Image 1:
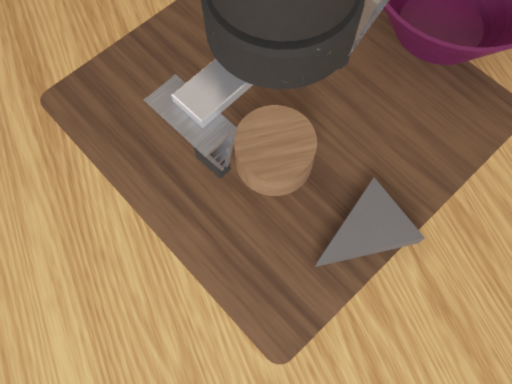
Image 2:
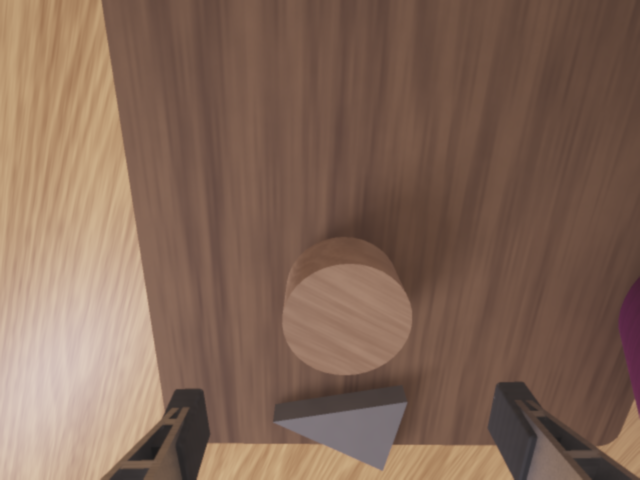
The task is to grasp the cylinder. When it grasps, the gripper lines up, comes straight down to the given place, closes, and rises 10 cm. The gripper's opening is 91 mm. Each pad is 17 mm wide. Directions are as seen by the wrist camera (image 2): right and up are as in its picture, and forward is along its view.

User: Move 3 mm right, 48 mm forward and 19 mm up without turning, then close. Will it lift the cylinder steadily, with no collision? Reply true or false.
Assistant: true

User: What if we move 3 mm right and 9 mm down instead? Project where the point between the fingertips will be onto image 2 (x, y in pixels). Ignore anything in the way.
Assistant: [358, 437]

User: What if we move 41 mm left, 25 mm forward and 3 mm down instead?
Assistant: [238, 388]
